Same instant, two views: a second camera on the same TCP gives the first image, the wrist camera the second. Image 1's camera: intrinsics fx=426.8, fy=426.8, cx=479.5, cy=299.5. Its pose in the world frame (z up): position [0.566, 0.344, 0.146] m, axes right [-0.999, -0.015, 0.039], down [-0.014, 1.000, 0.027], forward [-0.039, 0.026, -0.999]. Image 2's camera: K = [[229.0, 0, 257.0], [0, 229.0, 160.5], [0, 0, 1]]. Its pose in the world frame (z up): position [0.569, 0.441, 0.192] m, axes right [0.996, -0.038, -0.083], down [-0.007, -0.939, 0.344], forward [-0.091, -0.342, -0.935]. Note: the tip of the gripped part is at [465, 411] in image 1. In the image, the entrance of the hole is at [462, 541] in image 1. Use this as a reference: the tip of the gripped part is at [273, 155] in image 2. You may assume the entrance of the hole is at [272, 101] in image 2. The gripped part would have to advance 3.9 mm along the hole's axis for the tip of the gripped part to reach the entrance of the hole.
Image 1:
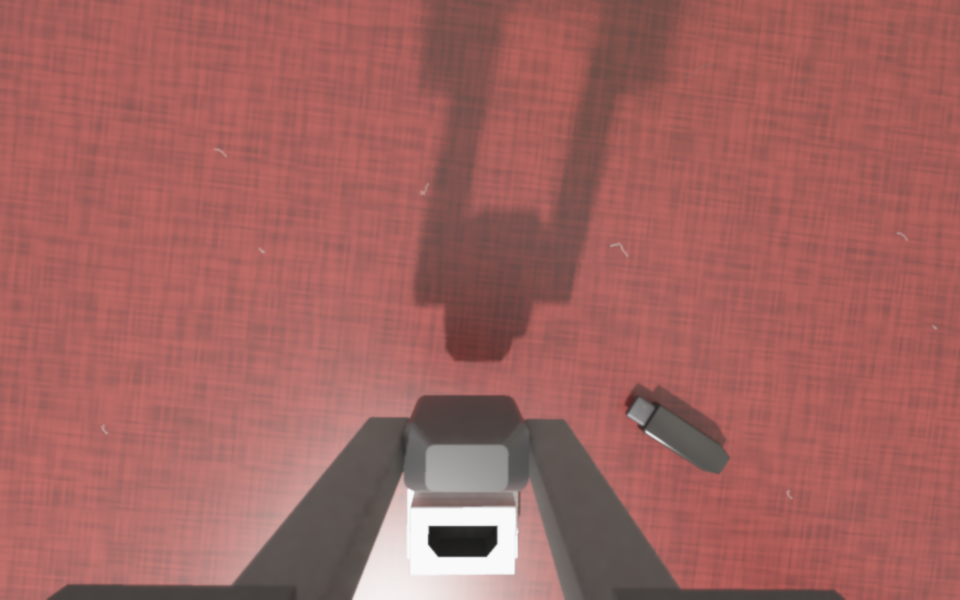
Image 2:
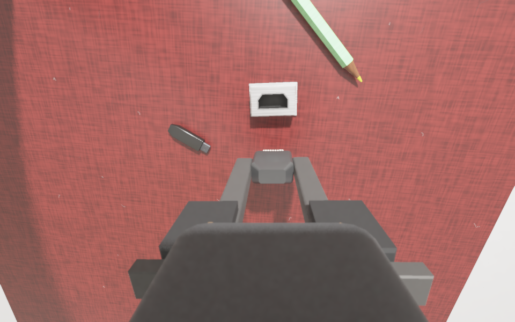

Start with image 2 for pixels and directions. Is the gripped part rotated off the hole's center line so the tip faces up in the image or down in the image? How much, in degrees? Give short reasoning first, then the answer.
Tip at [273, 155]
30 mm back along its center line: [272, 170]
If it were straight, that would be at [272, 170]
The difference has a component of 0.0 px down in the image
At about 1.36 px/mm, that's 0.0 / 1.36 = 0.0 mm
Its tail end leans asin(0.0 / 30) = 0° that way
Answer: 0 degrees
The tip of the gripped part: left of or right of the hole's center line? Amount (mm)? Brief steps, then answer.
Tip at [273, 155], hole at [272, 101]
Gap along the axis ≈ 3.9 mm
Pushed straight in, it lands at [273, 154]
Its miss has a component of 1.6 px right
Scale that way ≈ 1.27 px/mm
Offset = 1.6 / 1.27 = 1.3 mm
Answer: right, 1.3 mm
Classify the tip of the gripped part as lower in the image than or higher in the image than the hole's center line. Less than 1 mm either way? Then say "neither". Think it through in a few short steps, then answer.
Tip at [273, 155], hole at [272, 101]
Gap along the axis ≈ 3.9 mm
Pushed straight in, it lands at [273, 154]
Its miss has a component of 53.0 px down in the image
Scale that way ≈ 1.26 px/mm
Offset = 53.0 / 1.26 = 42.1 mm
Answer: lower
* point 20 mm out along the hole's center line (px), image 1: [462, 585]
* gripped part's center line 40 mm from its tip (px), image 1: [467, 466]
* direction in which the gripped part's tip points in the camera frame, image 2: [0.08, -0.34, 0.94]
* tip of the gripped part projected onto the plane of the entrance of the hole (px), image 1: [465, 408]
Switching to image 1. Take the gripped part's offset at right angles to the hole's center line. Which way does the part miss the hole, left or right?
right
